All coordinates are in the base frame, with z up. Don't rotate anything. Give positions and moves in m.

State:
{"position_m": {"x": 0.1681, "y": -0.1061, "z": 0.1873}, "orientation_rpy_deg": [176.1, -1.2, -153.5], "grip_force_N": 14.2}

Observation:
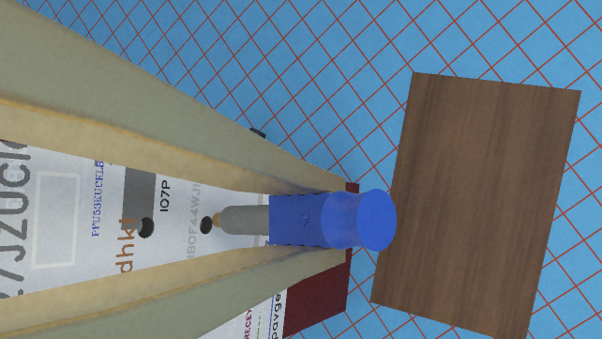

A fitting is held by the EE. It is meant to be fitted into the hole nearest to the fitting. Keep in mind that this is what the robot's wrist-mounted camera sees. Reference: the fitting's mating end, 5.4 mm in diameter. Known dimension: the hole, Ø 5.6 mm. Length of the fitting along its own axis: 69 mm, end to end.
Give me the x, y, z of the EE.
{"x": 0.1681, "y": -0.1061, "z": 0.1873}
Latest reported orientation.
[176.1, -1.2, -153.5]
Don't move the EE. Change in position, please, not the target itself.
{"x": 0.0000, "y": 0.0000, "z": 0.0000}
